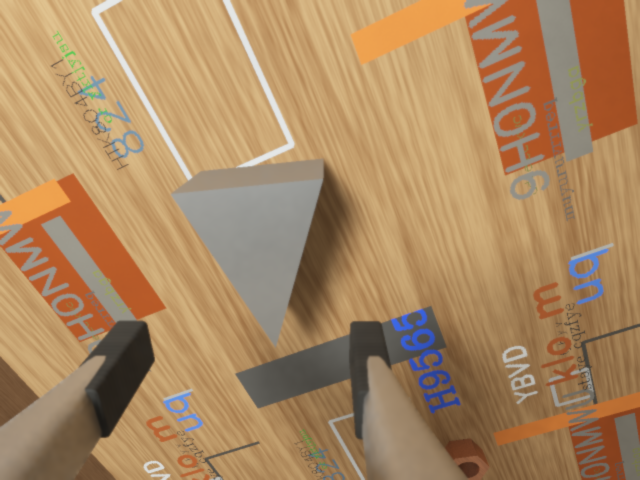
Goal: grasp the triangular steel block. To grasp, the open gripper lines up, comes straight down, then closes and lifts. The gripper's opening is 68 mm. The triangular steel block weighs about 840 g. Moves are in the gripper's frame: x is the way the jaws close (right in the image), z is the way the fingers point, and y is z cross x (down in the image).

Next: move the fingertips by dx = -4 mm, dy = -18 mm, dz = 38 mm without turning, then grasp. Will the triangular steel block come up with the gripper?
No

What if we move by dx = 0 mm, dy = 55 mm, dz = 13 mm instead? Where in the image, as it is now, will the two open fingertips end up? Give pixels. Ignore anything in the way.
[186, 426] and [344, 427]

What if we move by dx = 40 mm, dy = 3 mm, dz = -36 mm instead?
[250, 440] and [514, 442]

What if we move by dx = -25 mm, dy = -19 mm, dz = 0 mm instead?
[65, 292] and [273, 292]
